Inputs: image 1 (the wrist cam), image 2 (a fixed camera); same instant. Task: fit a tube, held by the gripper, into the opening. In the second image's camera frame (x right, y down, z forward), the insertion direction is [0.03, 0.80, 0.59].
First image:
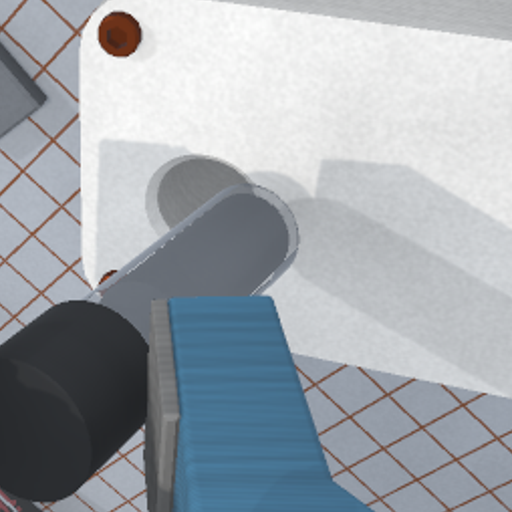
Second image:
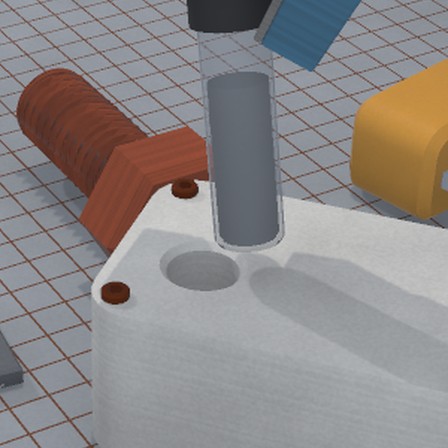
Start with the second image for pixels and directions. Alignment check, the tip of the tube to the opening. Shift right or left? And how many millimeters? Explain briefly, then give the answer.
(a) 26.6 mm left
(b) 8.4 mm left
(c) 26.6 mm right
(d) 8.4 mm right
Tip at (249,240), opening at (203,265)
Gap along the axis ≈ 6.1 mm
Pushed straight in, it lands at (248,267)
Its miss has a component of 44.9 px right
Scale that way ≈ 5.37 px/mm
Offset = 44.9 / 5.37 = 8.4 mm
Final answer: b
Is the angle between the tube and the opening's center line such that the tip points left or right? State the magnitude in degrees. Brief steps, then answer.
Tip at (249,240)
30 mm back along its center line: (237,83)
If it were straight, that would be at (258,97)
The difference has a component of 21.3 px left
At about 5.73 px/mm, that's 21.3 / 5.73 = 3.7 mm
Its back end leans asin(3.7 / 30) = 7° that way, so its tip points right
Final answer: right, 7 degrees
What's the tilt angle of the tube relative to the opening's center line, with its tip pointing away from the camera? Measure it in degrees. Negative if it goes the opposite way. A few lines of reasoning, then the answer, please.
If it were straight, the tube would be seen about 56° from end-on
It's seen about 69° from end-on
Its back end leans 69 - 56 = 13° farther from the camera, so its tip points closer to the camera
Final answer: -13
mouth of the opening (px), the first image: (204,210)
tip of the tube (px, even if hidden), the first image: (253,230)
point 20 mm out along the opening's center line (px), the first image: (159,297)
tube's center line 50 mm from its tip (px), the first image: (48,408)
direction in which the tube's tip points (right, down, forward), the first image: [0.51, -0.48, 0.71]
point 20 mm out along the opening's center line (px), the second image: (207,174)
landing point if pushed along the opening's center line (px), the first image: (265,205)
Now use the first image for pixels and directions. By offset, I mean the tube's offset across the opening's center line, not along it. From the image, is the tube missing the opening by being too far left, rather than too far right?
No
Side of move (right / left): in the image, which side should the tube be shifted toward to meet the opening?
Left
